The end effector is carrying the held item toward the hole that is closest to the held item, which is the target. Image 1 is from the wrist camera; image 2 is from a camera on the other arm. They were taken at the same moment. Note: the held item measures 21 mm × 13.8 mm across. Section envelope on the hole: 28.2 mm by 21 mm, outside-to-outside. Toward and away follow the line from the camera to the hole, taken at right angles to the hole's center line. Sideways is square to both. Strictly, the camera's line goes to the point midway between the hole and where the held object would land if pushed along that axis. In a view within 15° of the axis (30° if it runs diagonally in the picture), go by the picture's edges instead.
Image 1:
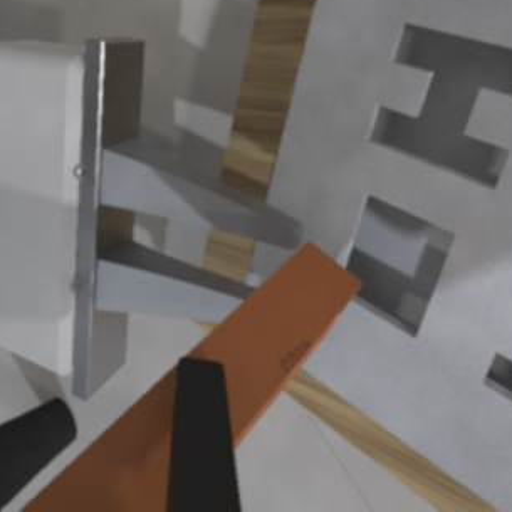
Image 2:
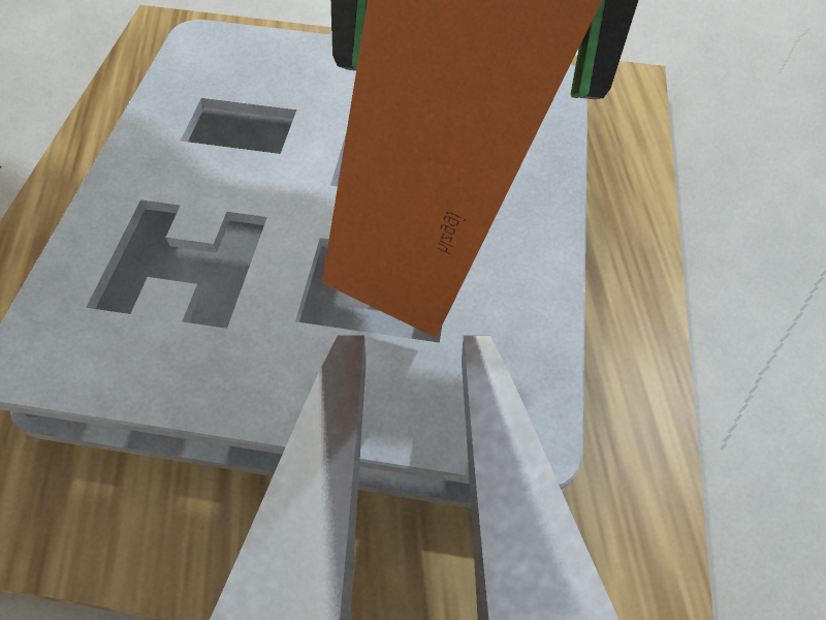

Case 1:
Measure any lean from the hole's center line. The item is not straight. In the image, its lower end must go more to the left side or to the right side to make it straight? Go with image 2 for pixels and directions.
right
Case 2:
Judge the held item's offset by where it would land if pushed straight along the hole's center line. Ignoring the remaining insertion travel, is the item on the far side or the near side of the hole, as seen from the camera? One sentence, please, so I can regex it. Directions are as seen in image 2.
It is on the near side.
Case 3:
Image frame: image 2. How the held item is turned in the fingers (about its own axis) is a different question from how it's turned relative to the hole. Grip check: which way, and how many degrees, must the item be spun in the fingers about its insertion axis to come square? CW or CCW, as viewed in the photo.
CCW 14°
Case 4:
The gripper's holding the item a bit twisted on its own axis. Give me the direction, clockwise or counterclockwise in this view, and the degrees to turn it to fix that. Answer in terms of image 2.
Counterclockwise, 14°
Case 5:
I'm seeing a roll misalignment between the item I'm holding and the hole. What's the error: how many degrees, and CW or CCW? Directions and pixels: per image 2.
14° CW
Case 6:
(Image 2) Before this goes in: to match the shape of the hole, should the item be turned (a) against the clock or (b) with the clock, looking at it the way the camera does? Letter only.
a
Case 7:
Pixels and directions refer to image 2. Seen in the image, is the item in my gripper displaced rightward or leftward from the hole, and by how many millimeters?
Rightward, 3 mm
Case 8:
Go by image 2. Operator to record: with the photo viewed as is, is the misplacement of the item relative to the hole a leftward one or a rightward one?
Rightward
